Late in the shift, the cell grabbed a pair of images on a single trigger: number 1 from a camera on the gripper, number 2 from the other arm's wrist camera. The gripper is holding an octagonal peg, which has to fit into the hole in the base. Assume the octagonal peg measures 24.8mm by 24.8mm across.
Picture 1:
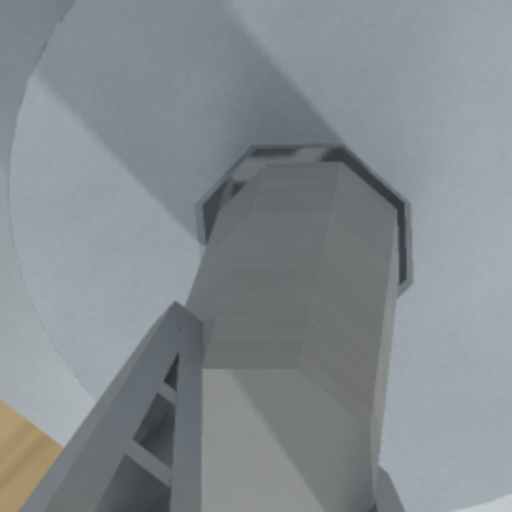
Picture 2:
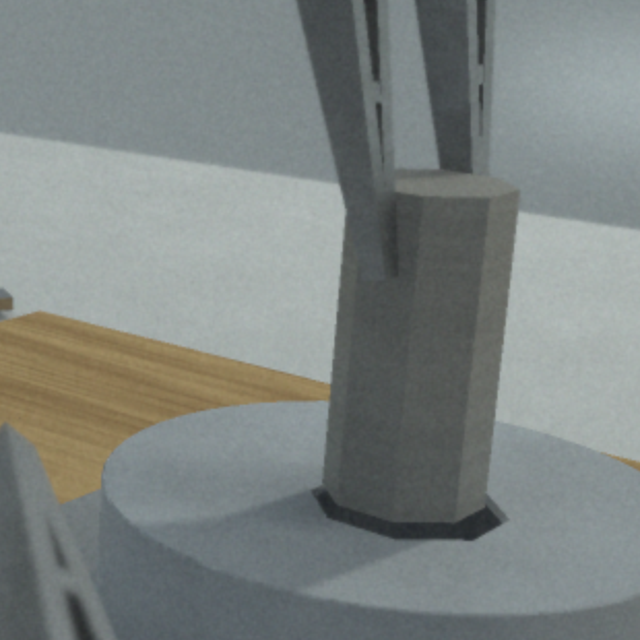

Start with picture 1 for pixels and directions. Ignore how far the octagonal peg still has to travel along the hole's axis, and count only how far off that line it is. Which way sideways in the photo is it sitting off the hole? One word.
right
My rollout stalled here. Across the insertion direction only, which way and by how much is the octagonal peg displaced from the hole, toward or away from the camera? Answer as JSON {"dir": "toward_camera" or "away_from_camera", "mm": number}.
{"dir": "toward_camera", "mm": 1.1}
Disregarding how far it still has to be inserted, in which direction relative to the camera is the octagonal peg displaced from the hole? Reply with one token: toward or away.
toward
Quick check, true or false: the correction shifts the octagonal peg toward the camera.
False
